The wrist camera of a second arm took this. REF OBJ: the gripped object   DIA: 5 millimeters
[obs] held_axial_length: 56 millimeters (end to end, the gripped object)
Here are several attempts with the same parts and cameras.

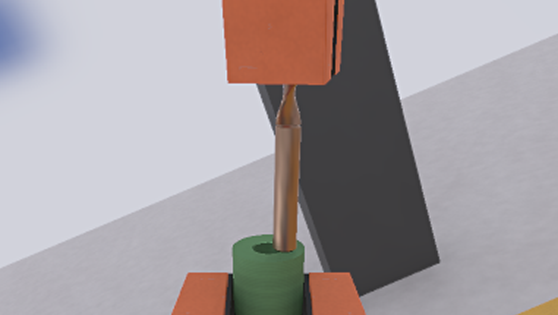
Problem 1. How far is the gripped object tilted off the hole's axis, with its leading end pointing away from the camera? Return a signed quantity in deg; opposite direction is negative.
-3
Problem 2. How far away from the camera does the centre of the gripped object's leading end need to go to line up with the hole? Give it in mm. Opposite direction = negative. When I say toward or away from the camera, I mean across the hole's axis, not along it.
1.7
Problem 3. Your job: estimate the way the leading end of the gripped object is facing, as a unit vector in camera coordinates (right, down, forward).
[-0.01, 0.92, 0.38]

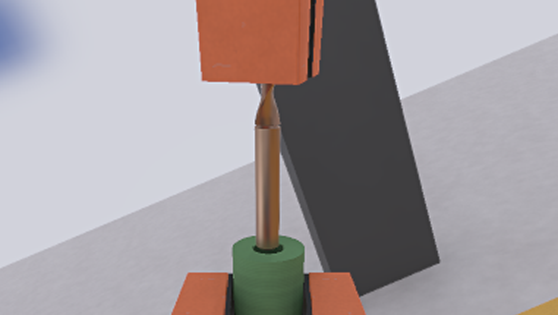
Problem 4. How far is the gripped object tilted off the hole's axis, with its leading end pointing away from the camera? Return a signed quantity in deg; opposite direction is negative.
0
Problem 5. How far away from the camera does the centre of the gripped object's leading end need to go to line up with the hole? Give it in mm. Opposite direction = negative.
-0.1
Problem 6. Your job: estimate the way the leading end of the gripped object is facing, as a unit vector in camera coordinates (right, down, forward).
[0.00, 0.90, 0.44]

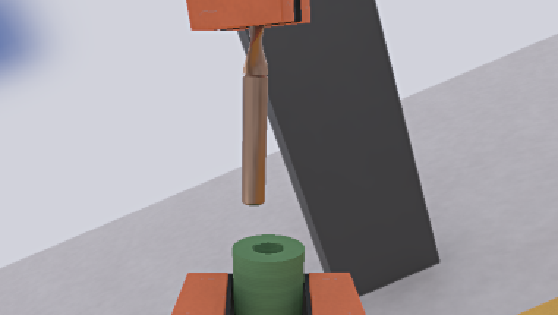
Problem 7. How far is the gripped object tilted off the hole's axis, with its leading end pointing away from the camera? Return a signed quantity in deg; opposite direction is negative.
-5
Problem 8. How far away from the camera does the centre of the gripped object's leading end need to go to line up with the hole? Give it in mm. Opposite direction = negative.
-3.0
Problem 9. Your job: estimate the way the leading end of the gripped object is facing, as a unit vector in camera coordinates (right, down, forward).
[-0.03, 0.93, 0.36]

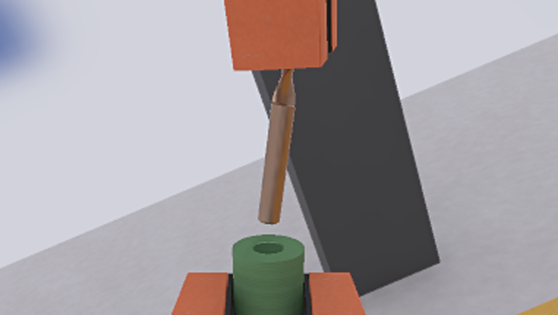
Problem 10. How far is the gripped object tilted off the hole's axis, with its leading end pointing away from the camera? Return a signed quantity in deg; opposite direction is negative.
-5
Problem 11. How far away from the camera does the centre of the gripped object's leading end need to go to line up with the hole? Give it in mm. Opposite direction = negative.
-7.2
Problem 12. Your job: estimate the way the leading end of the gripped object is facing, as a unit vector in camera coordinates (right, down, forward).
[-0.12, 0.93, 0.35]

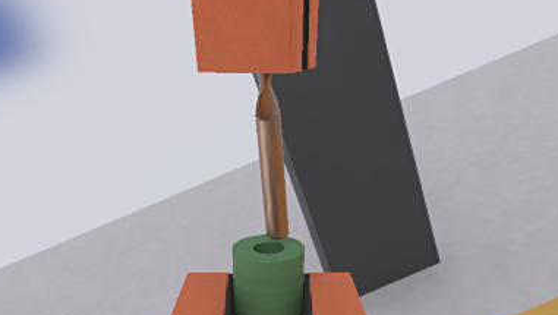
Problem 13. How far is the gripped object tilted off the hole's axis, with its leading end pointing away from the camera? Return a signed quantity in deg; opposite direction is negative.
1
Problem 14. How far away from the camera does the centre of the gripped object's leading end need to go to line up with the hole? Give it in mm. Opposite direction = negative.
-3.0
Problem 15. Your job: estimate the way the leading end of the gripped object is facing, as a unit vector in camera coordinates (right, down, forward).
[0.09, 0.89, 0.44]

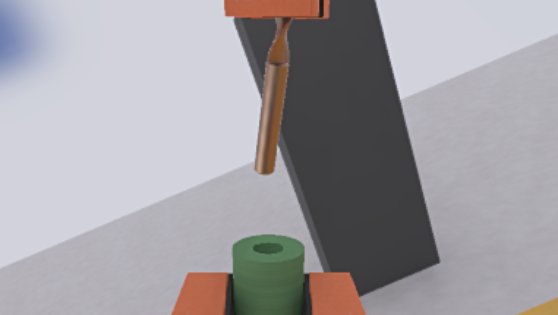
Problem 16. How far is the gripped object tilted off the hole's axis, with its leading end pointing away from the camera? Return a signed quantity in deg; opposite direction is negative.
8
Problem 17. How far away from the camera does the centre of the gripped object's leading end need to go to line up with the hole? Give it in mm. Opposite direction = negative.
-21.8
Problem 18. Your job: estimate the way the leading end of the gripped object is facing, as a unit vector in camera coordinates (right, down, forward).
[-0.12, 0.82, 0.56]

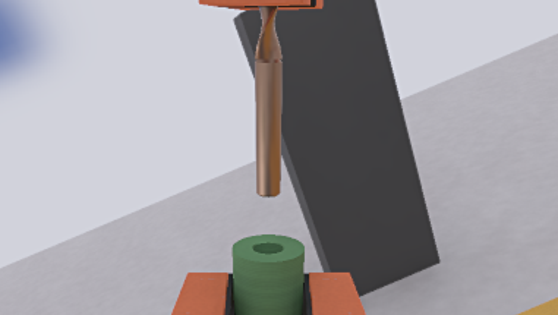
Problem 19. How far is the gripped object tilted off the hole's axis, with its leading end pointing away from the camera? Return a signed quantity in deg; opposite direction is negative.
0
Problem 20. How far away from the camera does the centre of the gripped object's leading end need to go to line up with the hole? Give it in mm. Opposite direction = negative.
0.0
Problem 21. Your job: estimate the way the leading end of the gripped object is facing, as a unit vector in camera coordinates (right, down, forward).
[0.00, 0.90, 0.44]

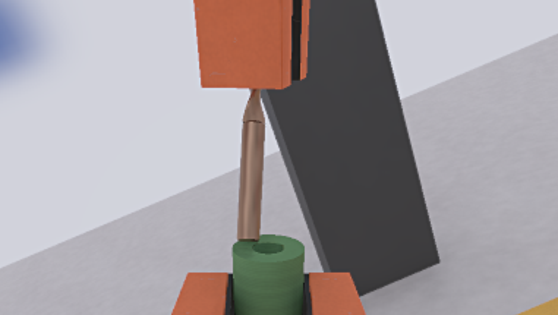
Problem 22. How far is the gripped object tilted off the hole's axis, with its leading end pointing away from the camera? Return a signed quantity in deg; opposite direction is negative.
-25
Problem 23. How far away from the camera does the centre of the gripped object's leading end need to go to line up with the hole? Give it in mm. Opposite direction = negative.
-1.0
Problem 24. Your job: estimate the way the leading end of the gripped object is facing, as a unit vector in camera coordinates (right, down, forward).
[-0.05, 1.00, 0.02]
